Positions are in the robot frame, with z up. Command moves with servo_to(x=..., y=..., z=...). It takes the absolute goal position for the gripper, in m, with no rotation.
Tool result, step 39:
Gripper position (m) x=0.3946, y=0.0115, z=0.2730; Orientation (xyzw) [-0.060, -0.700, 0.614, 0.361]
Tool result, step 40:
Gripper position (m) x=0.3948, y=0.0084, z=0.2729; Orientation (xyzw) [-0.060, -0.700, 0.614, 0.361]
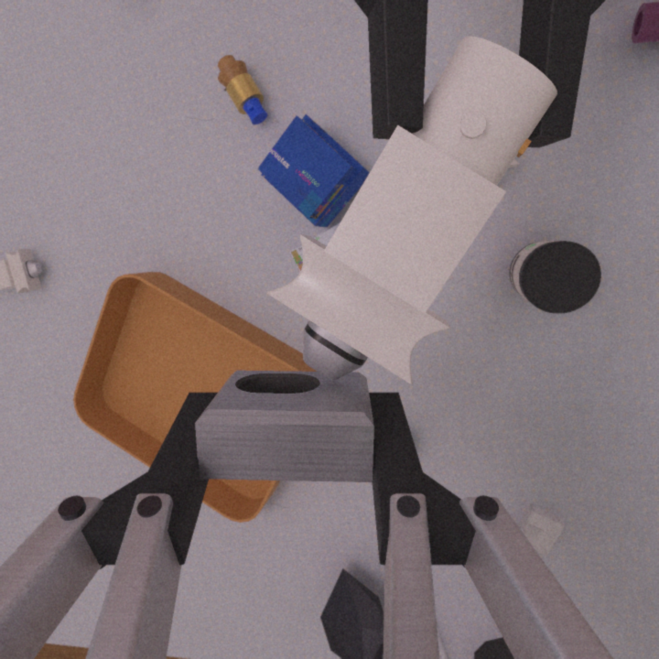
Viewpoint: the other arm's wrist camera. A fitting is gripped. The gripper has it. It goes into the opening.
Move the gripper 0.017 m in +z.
servo_to(x=0.3948, y=0.0084, z=0.2899)
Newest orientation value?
[-0.060, -0.700, 0.614, 0.361]
